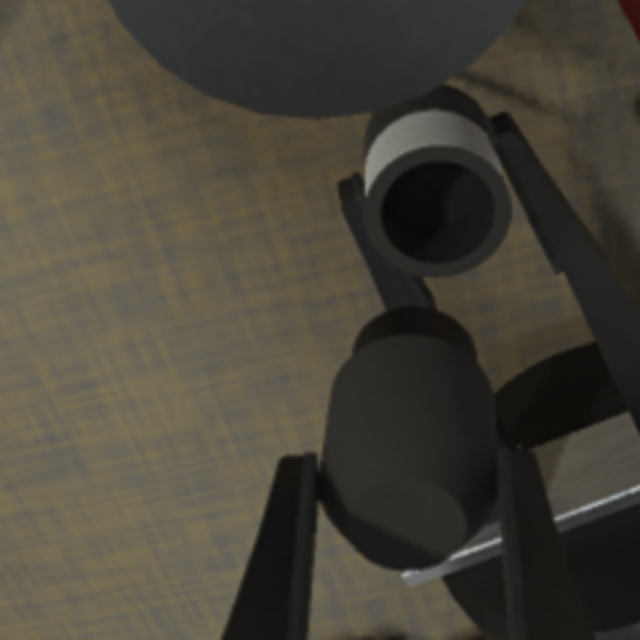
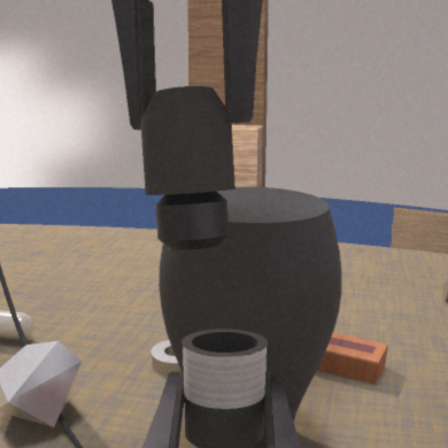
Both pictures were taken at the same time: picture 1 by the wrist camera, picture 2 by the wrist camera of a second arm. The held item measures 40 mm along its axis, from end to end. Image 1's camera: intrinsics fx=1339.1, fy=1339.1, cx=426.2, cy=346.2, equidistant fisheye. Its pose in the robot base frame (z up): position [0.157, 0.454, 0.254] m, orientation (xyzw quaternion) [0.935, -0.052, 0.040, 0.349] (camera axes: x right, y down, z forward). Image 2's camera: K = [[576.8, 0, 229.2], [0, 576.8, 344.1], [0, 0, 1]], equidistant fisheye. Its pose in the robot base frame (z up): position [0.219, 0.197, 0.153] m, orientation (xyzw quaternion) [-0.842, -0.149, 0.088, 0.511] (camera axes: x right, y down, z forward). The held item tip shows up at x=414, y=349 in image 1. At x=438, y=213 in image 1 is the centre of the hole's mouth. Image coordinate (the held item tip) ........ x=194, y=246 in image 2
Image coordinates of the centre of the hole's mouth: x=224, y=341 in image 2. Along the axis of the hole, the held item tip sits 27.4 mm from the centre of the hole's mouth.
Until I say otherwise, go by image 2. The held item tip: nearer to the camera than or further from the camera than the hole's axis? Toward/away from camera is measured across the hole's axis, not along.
Nearer
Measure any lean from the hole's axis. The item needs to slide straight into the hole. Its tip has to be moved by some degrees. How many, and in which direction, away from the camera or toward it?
2 degrees, away from the camera.
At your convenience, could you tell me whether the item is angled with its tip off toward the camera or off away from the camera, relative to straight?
Toward
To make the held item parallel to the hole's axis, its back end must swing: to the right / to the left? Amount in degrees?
Right, 4 deg
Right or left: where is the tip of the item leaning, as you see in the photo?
right
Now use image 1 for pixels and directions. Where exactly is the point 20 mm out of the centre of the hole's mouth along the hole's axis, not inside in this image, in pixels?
x=446, y=273
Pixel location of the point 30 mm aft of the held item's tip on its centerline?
x=408, y=476
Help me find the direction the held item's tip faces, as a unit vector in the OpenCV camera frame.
[0.02, -0.54, 0.84]
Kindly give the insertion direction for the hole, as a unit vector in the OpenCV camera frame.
[-0.05, -0.53, 0.84]
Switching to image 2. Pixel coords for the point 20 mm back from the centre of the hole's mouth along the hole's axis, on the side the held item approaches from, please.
x=225, y=270
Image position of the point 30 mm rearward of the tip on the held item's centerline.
x=186, y=129
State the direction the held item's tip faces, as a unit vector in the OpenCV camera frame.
[0.06, 0.96, 0.29]
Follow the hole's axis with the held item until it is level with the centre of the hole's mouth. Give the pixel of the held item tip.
x=194, y=348
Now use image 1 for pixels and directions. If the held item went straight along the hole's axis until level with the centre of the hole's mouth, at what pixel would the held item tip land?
x=407, y=259
